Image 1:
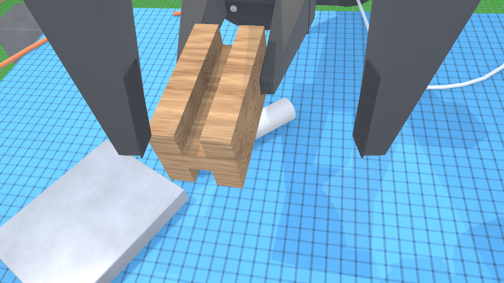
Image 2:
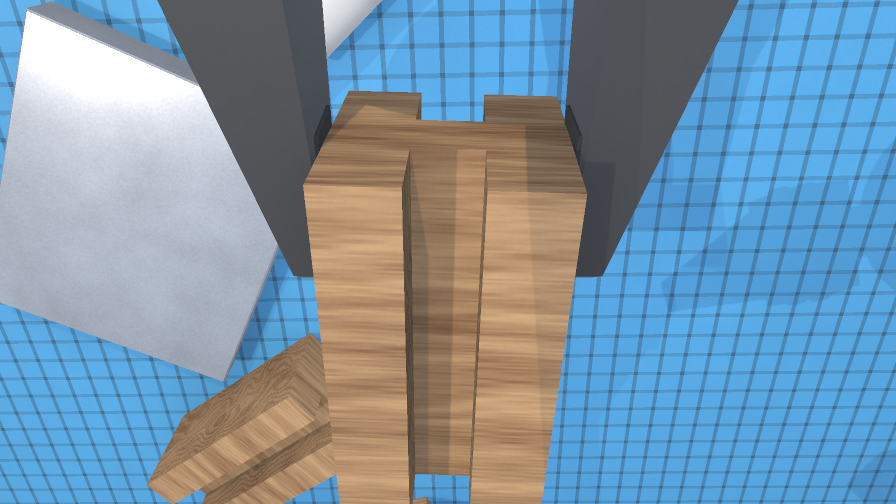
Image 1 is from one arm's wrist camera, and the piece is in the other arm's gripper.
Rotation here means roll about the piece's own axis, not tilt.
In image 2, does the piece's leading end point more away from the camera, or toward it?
Away
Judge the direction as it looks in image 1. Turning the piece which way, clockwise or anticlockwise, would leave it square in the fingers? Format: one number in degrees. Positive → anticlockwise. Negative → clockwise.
-2
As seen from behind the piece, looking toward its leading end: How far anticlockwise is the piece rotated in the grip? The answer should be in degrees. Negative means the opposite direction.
-2
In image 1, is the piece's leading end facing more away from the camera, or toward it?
Toward
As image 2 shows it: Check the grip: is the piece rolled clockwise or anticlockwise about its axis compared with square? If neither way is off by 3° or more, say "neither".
neither
